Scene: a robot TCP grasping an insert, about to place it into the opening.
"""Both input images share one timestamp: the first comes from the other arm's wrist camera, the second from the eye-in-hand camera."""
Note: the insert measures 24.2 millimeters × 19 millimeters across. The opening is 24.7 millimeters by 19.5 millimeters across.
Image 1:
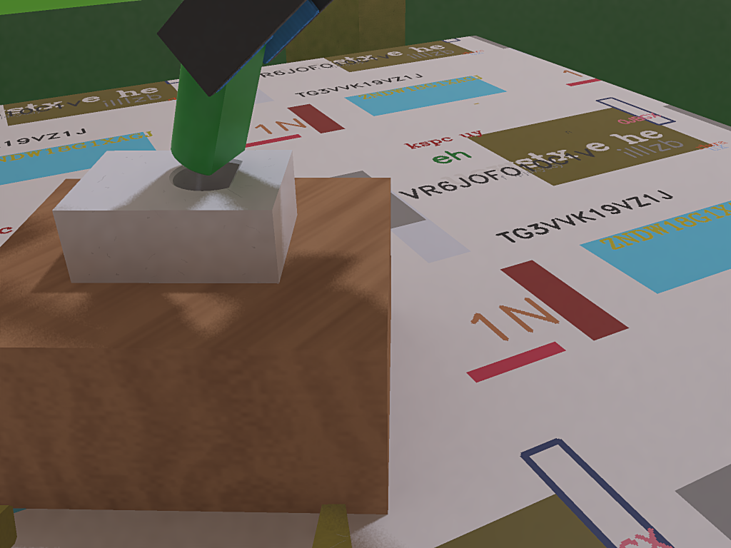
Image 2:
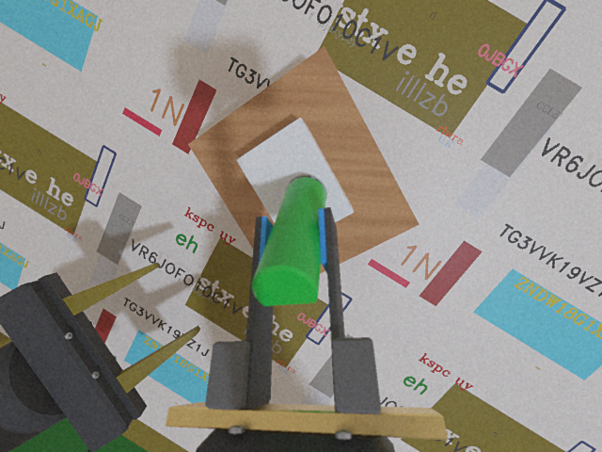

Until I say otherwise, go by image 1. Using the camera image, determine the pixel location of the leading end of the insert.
(209, 155)
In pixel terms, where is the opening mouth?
(211, 173)
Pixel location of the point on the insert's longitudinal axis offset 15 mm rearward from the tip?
(216, 115)
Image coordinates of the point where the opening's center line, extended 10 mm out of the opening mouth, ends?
(207, 144)
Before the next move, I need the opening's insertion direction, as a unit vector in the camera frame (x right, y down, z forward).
[0.02, 0.86, 0.51]
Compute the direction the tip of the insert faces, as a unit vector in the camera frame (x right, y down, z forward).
[-0.27, 0.73, 0.63]
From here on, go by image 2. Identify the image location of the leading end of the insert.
(306, 195)
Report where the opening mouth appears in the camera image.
(305, 195)
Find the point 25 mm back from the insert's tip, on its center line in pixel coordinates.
(301, 216)
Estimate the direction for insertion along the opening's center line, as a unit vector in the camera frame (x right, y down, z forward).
[0.15, -0.22, 0.96]
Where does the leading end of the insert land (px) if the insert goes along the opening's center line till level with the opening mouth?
(307, 194)
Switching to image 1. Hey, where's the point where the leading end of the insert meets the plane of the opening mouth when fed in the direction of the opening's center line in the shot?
(211, 172)
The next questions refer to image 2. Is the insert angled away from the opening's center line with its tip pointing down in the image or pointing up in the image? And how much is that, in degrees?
19° up
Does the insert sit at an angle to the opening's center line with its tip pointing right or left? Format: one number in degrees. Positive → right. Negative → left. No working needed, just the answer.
-1
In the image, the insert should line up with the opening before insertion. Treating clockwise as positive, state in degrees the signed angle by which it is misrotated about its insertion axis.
+21°
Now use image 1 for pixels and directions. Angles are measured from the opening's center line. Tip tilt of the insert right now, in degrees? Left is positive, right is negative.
+14°
